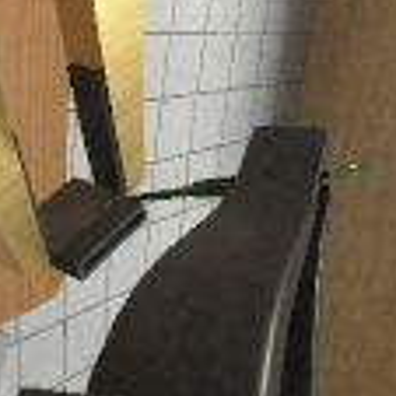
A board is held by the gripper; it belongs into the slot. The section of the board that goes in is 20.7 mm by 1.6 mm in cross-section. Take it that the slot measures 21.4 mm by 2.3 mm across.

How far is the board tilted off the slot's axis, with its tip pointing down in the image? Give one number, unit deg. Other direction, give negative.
21
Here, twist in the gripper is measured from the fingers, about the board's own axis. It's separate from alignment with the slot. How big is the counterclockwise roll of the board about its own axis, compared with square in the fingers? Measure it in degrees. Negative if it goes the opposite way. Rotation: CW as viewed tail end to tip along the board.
-31
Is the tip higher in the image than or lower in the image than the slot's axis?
higher
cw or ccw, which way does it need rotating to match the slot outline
ccw
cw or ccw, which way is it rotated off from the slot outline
cw
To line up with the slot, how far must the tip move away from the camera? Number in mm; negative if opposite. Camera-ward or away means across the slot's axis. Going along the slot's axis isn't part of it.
7.1
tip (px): [157, 194]
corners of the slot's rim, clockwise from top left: [81, 266], [141, 210], [143, 217], [84, 274]
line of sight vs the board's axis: 54°
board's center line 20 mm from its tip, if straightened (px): [234, 222]
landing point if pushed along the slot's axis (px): [115, 178]
